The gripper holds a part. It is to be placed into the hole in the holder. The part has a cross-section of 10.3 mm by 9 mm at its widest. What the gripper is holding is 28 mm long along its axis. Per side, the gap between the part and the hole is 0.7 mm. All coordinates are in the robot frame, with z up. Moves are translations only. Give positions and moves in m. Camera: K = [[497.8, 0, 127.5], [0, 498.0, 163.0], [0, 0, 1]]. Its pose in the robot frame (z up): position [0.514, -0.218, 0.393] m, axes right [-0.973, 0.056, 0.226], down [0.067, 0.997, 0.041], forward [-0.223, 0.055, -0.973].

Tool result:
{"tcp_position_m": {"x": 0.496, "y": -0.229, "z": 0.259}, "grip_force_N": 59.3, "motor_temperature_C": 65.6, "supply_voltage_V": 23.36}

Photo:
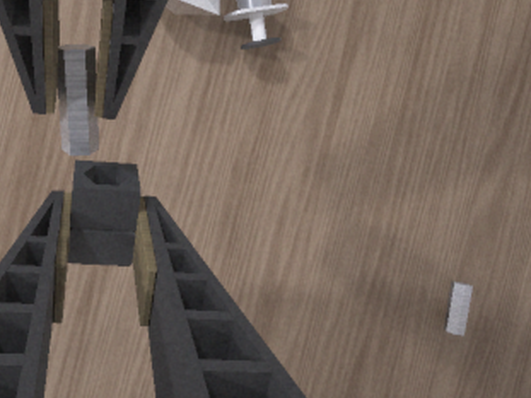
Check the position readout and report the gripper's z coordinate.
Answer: 0.259 m
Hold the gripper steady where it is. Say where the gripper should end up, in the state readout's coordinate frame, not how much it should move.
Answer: {"x": 0.496, "y": -0.229, "z": 0.259}
